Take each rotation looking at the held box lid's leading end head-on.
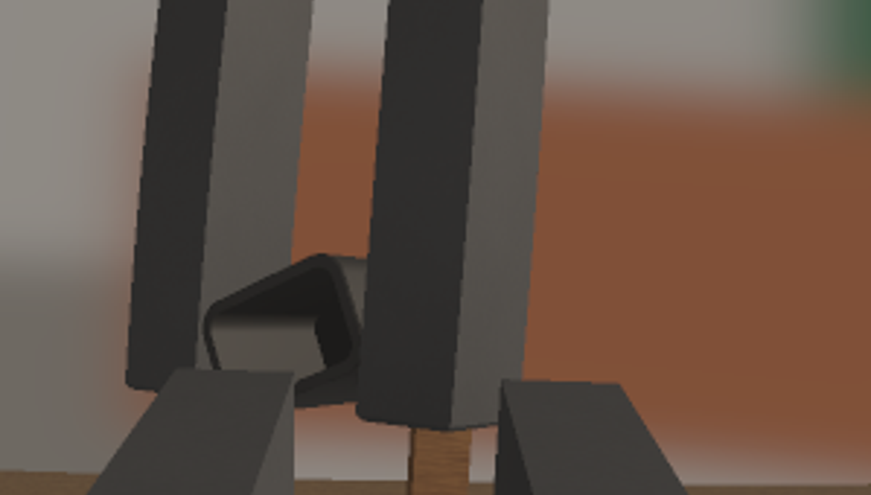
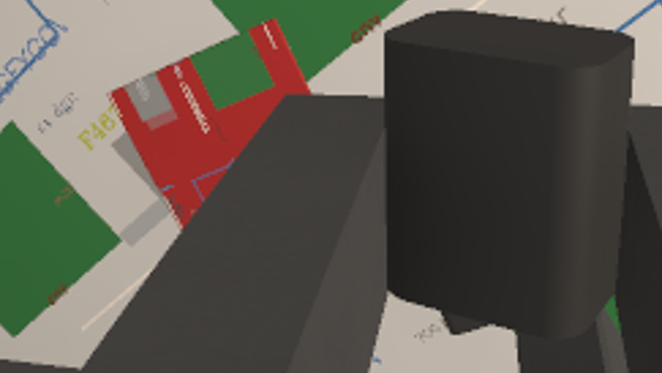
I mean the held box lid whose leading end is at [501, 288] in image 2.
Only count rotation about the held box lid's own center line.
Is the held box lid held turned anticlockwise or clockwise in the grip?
Anticlockwise
